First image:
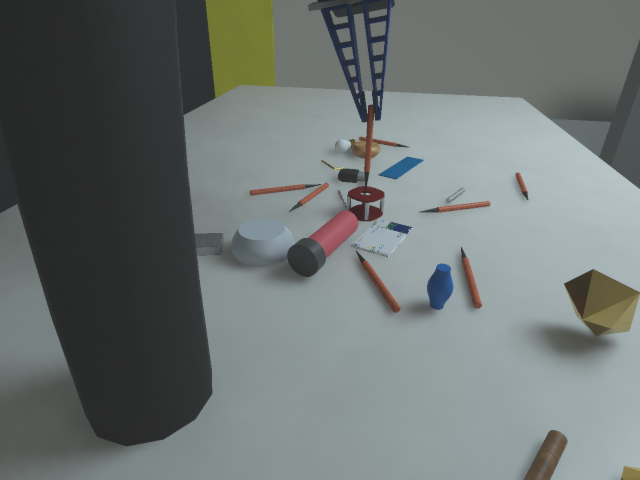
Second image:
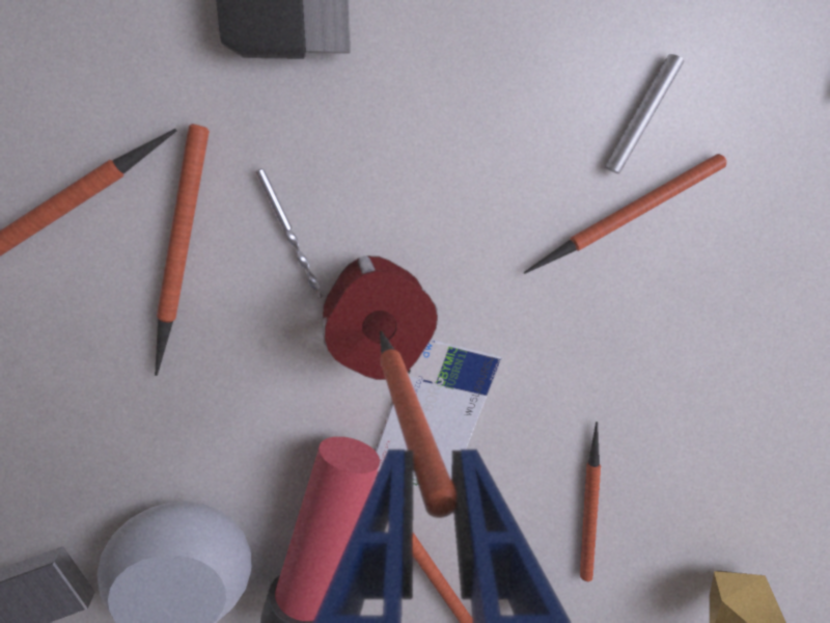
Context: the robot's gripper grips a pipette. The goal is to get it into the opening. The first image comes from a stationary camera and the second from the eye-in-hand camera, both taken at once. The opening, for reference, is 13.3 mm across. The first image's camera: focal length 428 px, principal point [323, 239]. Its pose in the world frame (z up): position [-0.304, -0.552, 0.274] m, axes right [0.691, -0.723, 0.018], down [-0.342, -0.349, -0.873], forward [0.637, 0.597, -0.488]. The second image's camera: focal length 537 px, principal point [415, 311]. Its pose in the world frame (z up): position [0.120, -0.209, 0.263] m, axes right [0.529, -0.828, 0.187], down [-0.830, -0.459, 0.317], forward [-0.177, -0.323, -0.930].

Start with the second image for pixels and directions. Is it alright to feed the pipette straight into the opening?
Yes. It's lined up and straight, so push it straight in.
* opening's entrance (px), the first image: [365, 192]
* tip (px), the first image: [365, 190]
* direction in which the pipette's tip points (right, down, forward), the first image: [-0.02, 0.87, 0.49]
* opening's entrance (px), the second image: [379, 327]
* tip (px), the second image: [380, 332]
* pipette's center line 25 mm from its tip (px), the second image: [390, 359]
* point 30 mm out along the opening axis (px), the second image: [391, 359]
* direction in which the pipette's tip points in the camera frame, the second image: [-0.18, -0.32, 0.93]
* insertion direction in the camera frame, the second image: [-0.19, -0.32, 0.93]
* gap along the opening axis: 3.1 mm
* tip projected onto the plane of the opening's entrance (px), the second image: [379, 329]
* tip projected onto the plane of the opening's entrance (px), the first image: [365, 193]
